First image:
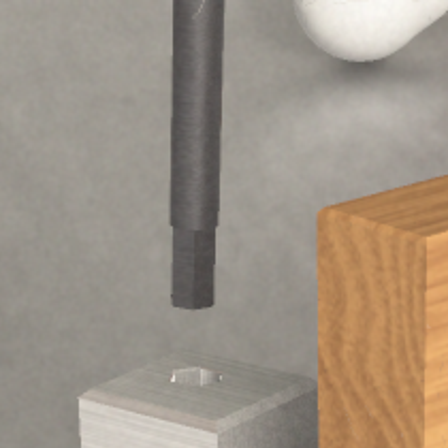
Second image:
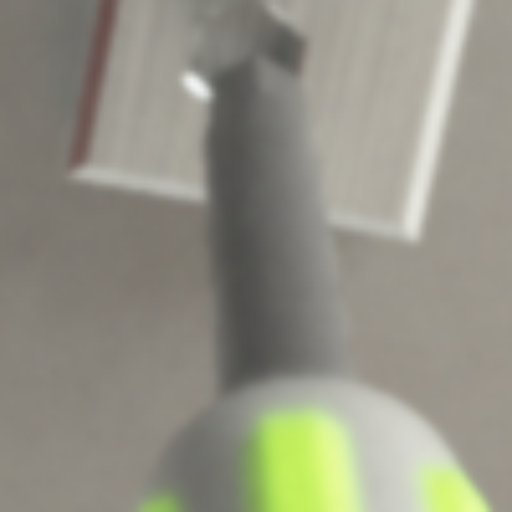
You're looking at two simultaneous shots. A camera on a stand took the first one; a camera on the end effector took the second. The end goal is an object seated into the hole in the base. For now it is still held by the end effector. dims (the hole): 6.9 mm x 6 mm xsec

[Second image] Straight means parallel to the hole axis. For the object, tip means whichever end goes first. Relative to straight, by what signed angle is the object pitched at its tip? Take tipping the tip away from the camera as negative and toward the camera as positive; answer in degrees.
-2.9°

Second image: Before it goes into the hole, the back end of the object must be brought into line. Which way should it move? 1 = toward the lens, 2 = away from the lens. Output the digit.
2

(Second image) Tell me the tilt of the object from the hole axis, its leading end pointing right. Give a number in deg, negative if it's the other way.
1.0

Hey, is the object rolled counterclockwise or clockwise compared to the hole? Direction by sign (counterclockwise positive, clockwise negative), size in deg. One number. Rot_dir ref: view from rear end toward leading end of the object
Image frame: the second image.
10.6
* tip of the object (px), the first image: (192, 303)
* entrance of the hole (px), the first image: (195, 376)
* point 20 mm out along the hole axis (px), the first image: (190, 218)
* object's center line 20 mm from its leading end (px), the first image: (195, 140)
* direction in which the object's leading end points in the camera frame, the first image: [-0.03, 0.87, 0.49]
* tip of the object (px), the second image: (254, 105)
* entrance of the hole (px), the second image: (246, 58)
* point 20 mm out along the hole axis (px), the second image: (266, 156)
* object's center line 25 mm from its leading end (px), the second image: (267, 218)
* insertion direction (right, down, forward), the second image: [-0.04, -0.42, 0.91]
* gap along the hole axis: 9 mm
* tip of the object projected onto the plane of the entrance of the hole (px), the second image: (245, 61)
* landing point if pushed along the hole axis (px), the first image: (194, 375)
